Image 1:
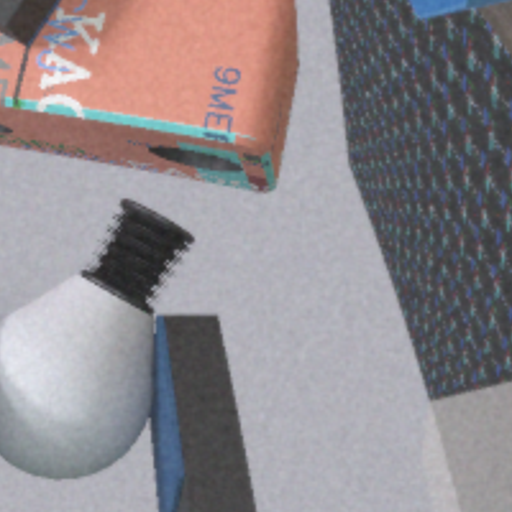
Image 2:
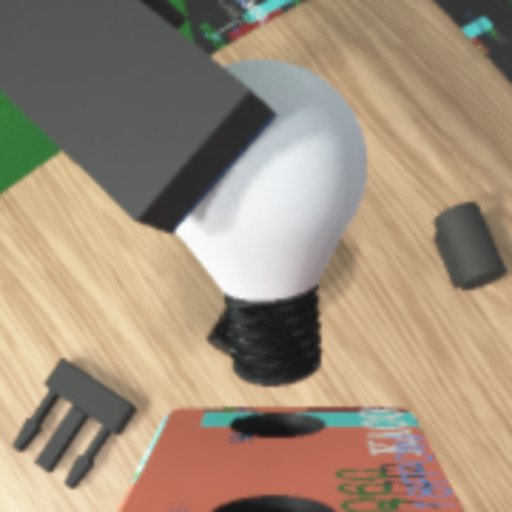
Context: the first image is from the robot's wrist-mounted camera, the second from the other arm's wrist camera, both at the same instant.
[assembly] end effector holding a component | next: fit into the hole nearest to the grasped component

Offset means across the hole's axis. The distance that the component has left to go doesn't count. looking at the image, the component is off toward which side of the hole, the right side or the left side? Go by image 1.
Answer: the left side
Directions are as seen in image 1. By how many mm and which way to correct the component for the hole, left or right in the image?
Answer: 4 mm right
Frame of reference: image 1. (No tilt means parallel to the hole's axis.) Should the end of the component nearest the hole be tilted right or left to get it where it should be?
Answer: left
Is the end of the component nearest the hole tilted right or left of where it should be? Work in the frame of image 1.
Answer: right
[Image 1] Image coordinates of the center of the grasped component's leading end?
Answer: (159, 218)
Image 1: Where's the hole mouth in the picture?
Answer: (195, 159)
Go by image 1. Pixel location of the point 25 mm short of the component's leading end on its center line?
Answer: (95, 331)
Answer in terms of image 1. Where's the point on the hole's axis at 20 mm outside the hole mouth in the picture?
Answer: (174, 261)
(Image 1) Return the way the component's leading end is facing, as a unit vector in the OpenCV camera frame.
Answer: [0.49, -0.87, -0.04]
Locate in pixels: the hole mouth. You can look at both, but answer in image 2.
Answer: (277, 424)
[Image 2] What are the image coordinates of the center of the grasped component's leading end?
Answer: (277, 365)
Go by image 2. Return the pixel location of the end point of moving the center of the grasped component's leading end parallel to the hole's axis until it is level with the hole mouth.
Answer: (277, 431)
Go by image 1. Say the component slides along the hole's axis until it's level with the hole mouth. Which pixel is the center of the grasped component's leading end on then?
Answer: (172, 155)
